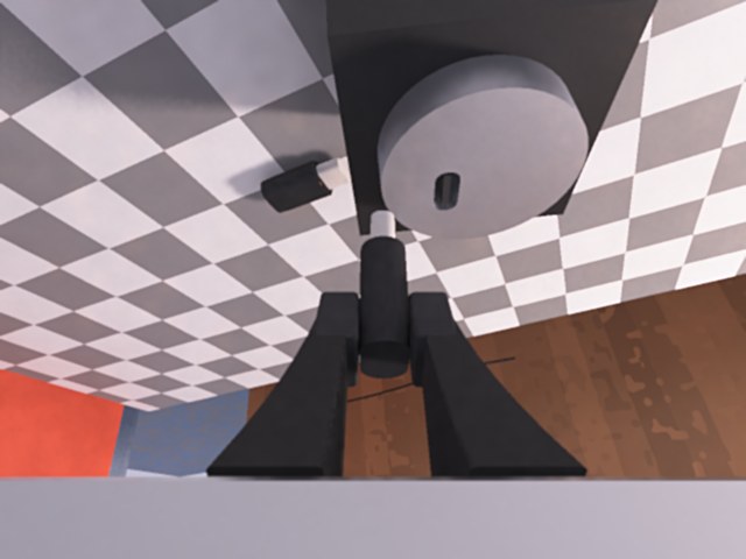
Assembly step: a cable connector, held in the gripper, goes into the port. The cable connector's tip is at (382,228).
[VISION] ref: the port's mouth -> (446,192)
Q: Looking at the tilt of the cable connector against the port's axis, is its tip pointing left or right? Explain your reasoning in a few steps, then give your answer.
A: Tip at (382,228)
30 mm back along its center line: (383,313)
If it were straight, that would be at (391,317)
The difference has a component of 6.8 px left
At about 3.81 px/mm, that's 6.8 / 3.81 = 1.8 mm
Its rear end leans asin(1.8 / 30) = 3° that way, so its tip points right
Answer: Right
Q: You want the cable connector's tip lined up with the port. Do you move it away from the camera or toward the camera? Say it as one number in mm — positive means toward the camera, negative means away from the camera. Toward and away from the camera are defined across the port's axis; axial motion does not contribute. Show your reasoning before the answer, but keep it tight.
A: Tip at (382,228), port at (446,192)
Gap along the axis ≈ 7.3 mm
Pushed straight in, it lands at (380,209)
Its miss has a component of 5.5 px away from the camera
Scale that way ≈ 2.2 px/mm
Offset = 5.5 / 2.2 = 2.5 mm
Answer: 2.5
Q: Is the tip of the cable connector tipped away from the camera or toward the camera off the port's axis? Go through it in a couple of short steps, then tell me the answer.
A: If it were straight, the cable connector would be seen about 52° from end-on
It's seen about 47° from end-on
Its rear end leans 52 - 47 = 5° toward the camera, so its tip points away from the camera
Answer: Away
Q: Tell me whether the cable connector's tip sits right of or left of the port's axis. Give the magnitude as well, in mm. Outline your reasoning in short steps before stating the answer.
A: Tip at (382,228), port at (446,192)
Gap along the axis ≈ 7.3 mm
Pushed straight in, it lands at (380,209)
Its miss has a component of 68.3 px left
Scale that way ≈ 3.32 px/mm
Offset = 68.3 / 3.32 = 20.6 mm
Answer: 20.6 mm left
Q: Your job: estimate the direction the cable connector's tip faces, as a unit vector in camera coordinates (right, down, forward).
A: [0.00, -0.81, 0.59]
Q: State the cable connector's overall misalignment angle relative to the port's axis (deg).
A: 6
